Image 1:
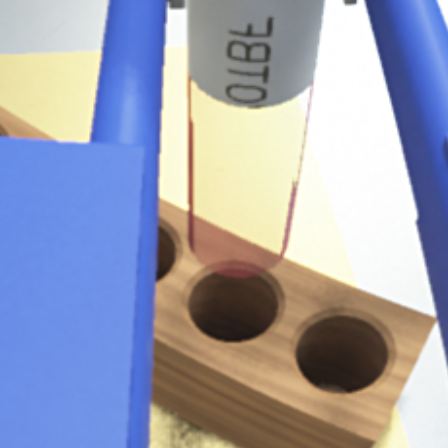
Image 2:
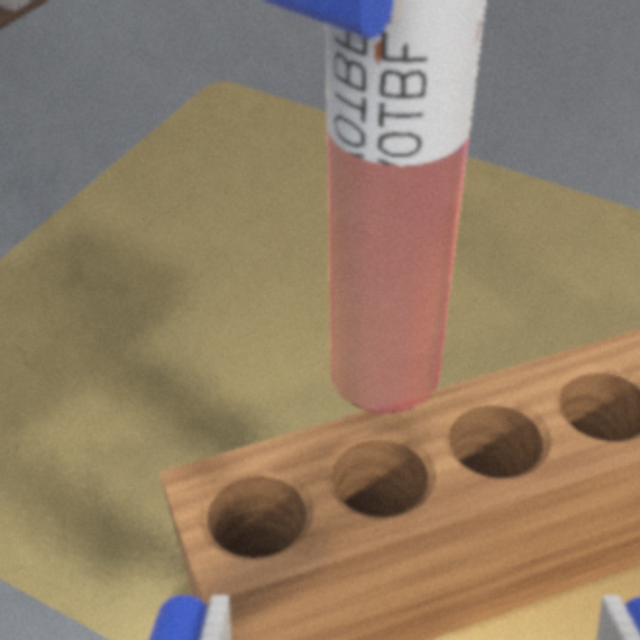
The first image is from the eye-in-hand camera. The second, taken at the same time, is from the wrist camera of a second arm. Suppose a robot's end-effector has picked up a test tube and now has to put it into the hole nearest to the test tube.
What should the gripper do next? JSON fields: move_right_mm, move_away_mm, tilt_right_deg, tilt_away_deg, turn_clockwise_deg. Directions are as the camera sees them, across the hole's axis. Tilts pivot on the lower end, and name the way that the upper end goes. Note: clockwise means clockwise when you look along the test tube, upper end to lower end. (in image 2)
{"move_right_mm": 0.1, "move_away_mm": 0.1, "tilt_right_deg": 0, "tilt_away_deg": 0, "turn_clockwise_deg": 0}
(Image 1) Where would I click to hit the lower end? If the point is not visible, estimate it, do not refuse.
[238, 237]
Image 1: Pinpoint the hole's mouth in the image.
[233, 302]
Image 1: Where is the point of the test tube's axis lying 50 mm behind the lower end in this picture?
[248, 104]
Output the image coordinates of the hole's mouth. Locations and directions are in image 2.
[380, 472]
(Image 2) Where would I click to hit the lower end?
[384, 374]
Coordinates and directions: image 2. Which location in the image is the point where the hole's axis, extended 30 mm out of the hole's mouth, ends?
[384, 393]
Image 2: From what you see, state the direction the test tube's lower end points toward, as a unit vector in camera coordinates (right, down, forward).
[0.00, 0.60, 0.80]
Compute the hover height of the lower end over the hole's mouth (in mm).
36 mm
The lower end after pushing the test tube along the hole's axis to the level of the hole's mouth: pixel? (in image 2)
[379, 472]
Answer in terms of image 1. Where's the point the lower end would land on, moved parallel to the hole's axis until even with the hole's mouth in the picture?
[233, 302]
